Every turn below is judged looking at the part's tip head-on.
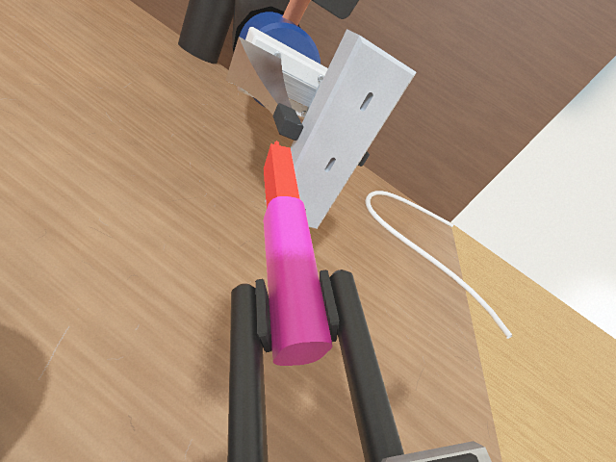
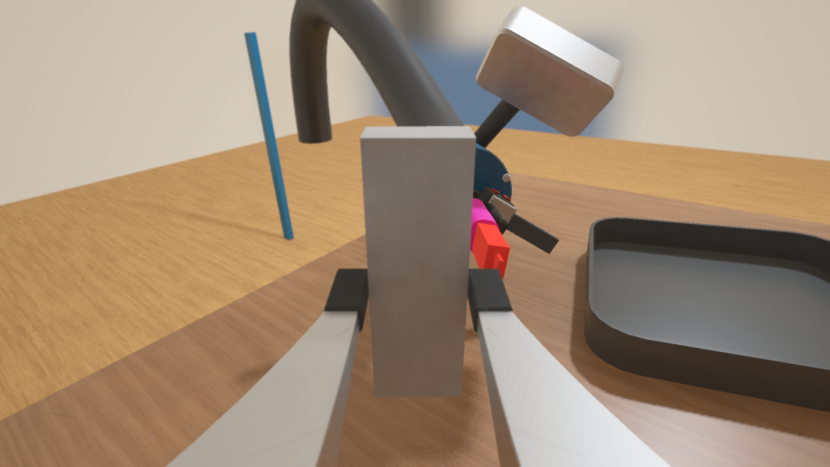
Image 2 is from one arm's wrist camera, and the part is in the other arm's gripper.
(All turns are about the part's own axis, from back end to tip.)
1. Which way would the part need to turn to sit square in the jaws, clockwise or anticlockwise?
clockwise
